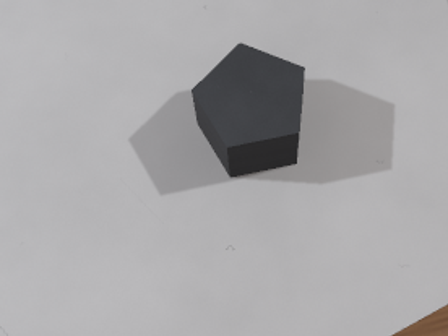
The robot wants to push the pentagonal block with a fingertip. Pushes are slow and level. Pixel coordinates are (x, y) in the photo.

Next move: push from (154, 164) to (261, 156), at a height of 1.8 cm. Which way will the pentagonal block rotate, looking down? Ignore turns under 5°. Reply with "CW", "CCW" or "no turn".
CCW

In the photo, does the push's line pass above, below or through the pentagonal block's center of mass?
Below it

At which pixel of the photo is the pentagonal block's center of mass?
(253, 112)

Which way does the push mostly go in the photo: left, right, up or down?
right
